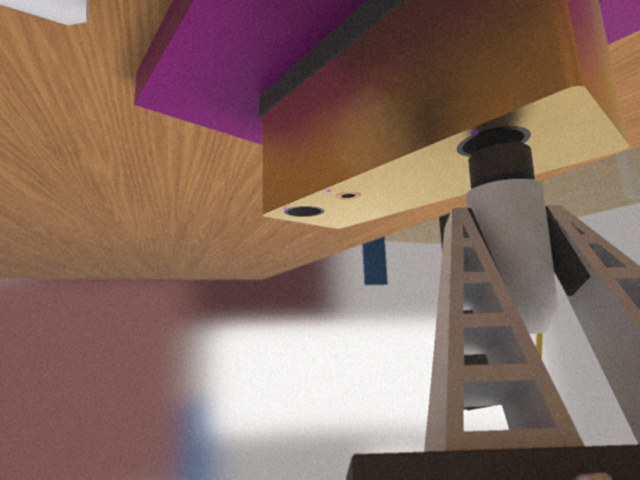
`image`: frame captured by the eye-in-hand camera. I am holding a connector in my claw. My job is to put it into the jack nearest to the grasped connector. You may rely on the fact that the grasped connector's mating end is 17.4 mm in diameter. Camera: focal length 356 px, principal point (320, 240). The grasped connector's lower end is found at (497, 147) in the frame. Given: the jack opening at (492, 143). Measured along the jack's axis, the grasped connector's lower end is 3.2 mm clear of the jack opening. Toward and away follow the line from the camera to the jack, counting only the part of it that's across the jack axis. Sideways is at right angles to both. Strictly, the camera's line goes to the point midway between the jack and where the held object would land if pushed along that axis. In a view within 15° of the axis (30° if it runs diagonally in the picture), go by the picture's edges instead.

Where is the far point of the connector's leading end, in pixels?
(498, 155)
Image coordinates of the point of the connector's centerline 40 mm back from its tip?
(511, 278)
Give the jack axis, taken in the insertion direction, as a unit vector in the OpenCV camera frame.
[-0.03, -0.98, 0.19]
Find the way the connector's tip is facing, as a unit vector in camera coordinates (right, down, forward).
[0.00, -0.98, 0.20]
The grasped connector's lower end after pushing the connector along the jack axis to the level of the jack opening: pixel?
(496, 138)
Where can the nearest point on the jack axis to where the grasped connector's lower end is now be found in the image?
(493, 152)
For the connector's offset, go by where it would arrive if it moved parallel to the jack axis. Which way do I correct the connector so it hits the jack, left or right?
left
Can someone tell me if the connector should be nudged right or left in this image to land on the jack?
It should be nudged left.
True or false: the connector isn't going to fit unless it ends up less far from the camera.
False
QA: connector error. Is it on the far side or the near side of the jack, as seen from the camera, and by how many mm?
Near side, 3 mm
